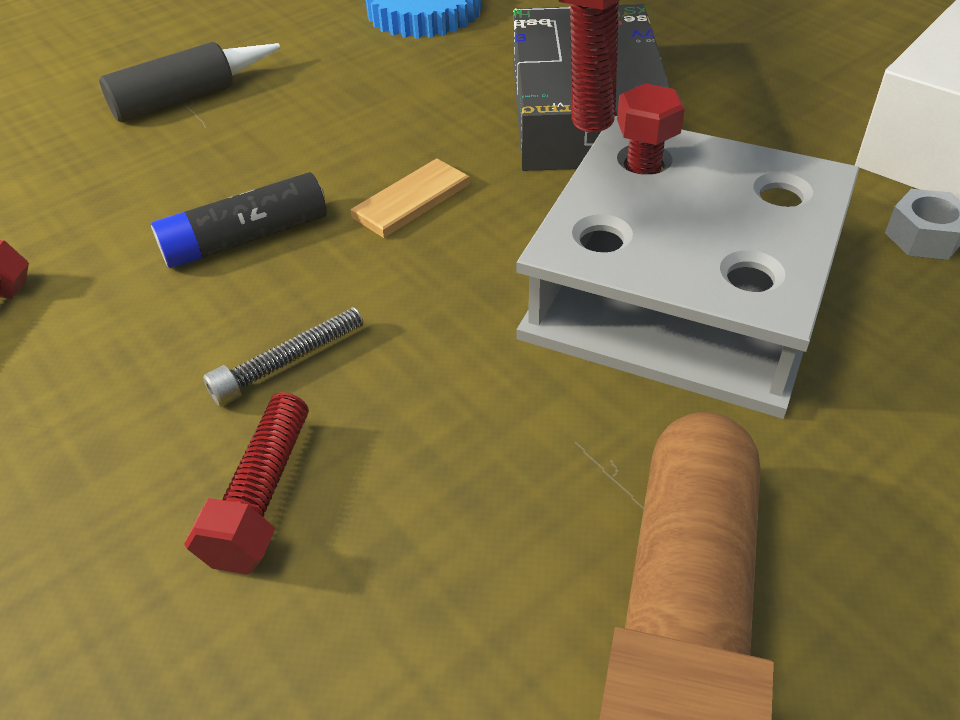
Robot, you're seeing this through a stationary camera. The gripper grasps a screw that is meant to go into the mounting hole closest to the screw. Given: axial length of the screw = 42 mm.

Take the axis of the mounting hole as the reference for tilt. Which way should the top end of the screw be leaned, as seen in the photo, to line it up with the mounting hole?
Right
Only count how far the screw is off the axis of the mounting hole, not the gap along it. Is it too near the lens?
Yes
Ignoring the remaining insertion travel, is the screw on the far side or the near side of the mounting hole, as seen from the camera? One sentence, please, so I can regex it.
It is on the near side.
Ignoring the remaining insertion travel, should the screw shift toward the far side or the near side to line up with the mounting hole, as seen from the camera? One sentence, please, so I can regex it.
It should shift toward the far side.
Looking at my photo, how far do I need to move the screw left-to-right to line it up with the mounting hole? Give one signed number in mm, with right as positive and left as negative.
+4.3 mm
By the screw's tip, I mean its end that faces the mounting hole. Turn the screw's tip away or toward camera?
toward
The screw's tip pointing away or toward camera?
away
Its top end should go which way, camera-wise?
Away from the camera.
